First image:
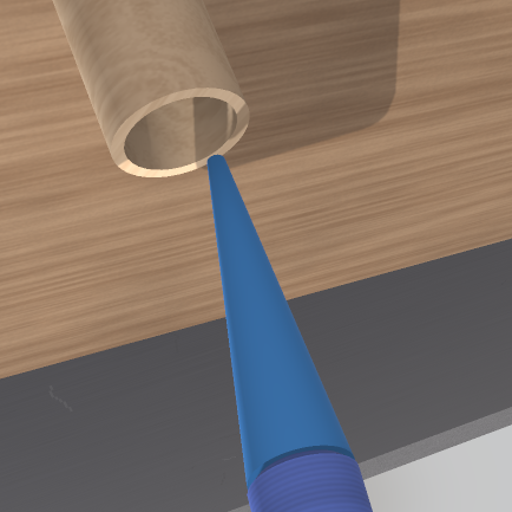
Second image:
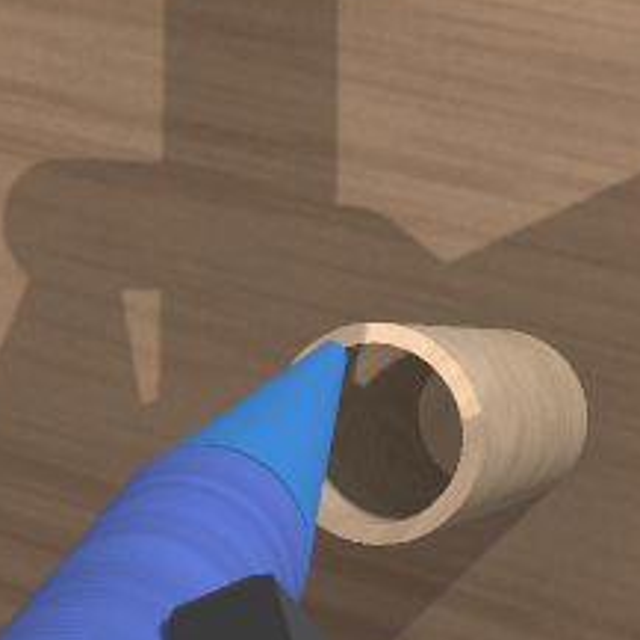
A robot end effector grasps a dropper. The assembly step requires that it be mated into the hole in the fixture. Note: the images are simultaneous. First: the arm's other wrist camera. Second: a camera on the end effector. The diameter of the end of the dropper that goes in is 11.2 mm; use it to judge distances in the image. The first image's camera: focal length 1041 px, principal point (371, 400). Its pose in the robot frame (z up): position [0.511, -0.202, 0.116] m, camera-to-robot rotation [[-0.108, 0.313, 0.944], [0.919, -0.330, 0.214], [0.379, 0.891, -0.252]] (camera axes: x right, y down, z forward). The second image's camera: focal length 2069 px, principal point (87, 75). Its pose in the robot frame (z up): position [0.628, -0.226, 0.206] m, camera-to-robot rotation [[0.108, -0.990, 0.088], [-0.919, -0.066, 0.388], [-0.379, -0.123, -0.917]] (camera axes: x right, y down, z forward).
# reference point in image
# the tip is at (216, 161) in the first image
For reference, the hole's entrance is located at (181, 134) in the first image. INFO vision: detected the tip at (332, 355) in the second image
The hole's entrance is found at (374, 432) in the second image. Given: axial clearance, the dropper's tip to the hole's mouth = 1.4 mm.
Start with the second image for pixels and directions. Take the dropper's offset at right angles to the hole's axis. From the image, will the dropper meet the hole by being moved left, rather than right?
No
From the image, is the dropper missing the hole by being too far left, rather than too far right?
Yes
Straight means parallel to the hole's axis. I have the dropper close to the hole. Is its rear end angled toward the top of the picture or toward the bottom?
Bottom
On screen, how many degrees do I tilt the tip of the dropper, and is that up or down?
14°, down
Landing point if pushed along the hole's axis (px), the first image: (212, 152)
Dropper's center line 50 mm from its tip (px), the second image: (186, 580)
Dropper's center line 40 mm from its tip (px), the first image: (293, 444)
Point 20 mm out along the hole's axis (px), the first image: (241, 284)
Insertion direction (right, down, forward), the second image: [0.38, 0.12, 0.92]
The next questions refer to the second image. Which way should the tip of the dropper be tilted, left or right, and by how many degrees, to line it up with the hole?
Right, 6 degrees
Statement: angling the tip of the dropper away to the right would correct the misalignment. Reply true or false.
true
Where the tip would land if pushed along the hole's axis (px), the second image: (337, 355)
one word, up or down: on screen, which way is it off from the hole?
up
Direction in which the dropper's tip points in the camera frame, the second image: [0.27, -0.11, 0.96]
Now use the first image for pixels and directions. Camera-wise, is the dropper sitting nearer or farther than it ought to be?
farther
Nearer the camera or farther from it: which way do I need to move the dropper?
Nearer the camera.
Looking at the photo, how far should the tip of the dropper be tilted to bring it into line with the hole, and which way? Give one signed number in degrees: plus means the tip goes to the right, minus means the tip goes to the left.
-5°
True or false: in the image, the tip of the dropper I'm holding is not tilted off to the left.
True
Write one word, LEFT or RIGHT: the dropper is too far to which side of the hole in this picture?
RIGHT
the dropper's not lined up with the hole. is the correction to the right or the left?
to the left
